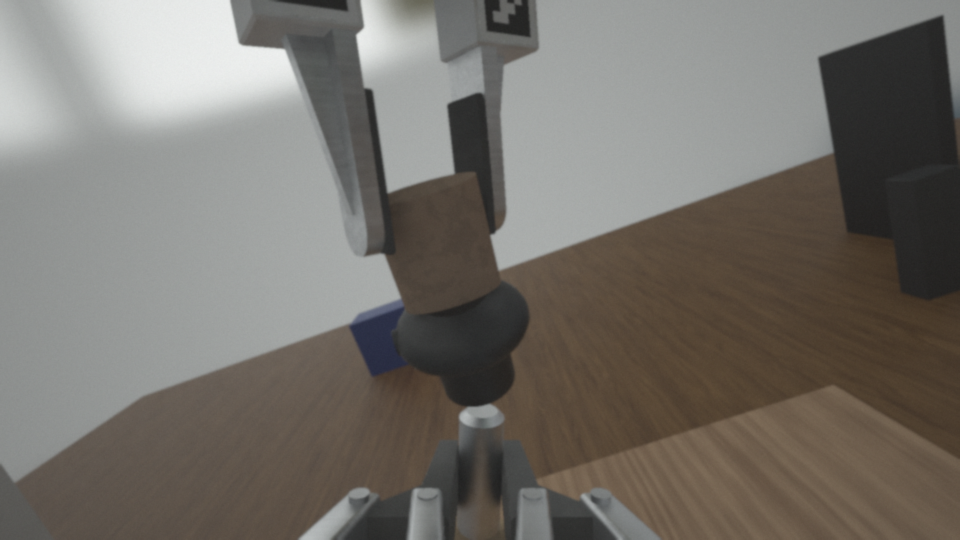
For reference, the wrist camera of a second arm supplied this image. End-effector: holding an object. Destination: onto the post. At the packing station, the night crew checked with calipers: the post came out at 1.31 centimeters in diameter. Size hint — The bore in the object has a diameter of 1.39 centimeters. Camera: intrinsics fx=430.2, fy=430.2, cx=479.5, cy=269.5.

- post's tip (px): [482, 410]
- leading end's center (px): [479, 379]
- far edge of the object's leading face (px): [477, 355]
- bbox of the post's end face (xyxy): [466, 403, 497, 418]
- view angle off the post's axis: 63.3°
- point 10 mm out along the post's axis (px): [483, 377]
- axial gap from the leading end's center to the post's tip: 13.7 mm
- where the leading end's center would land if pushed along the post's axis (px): [478, 427]
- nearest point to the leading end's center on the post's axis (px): [483, 365]

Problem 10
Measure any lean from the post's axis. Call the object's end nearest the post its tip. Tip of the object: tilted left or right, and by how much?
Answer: Right by 13.8°

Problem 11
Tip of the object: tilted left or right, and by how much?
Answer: Right by 13.8°

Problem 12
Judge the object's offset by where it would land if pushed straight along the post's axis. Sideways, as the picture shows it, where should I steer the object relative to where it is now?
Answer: Further right

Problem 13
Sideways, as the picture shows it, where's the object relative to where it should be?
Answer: Too far left

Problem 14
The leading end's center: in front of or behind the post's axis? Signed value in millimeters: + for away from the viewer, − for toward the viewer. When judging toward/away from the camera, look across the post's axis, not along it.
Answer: -9.9

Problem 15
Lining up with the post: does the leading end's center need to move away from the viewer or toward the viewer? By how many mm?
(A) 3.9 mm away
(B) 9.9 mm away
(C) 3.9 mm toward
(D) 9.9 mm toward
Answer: B

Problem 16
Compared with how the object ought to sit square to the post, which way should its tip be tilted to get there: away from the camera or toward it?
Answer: Toward it

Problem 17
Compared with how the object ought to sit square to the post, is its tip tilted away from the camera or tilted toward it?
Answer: Away from the camera
